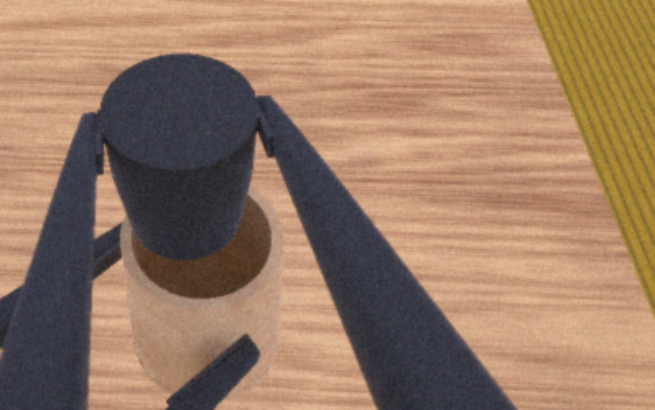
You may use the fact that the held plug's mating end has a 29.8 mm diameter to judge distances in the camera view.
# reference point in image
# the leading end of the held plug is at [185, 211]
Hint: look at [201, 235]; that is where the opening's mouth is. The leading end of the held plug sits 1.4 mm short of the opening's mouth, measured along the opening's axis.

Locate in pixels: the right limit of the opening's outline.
[271, 232]

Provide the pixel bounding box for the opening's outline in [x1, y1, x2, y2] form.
[131, 179, 271, 298]

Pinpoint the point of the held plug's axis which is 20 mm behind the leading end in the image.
[181, 149]

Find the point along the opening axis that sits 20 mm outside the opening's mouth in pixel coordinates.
[198, 173]

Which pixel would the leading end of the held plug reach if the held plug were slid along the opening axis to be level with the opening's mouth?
[185, 215]

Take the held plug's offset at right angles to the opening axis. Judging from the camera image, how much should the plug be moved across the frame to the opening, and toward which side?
3 mm toward the right

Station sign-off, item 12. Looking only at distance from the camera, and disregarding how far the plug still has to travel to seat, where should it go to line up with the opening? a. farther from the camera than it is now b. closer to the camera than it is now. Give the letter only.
b

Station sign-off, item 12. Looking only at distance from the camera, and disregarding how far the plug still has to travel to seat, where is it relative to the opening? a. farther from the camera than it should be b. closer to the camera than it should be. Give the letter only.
a
